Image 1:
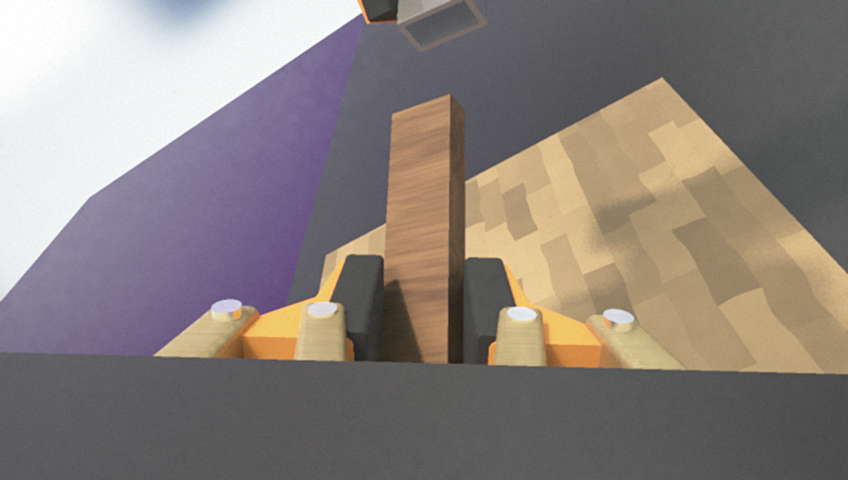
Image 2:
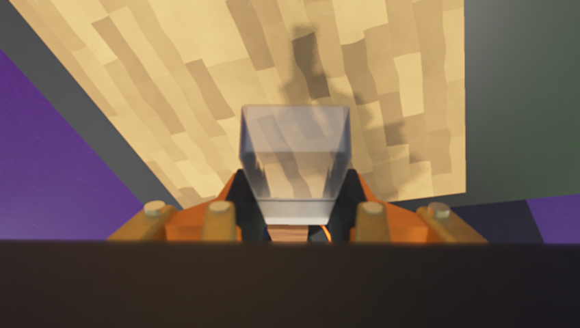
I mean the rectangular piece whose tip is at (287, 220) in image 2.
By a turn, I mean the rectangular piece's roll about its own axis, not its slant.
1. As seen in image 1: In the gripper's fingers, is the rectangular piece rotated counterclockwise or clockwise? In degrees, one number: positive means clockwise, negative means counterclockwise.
-32

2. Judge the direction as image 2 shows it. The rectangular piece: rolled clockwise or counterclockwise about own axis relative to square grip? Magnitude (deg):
Clockwise, 32°

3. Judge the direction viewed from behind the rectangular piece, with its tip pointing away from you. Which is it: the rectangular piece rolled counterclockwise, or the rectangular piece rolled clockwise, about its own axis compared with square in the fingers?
Counterclockwise
